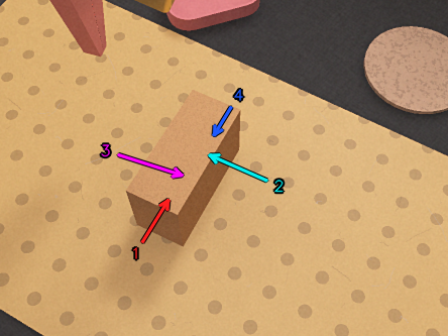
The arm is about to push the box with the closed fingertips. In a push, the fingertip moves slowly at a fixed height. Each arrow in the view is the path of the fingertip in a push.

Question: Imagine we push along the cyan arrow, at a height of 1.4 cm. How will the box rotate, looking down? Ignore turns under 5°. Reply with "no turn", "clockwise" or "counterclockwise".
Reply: counterclockwise
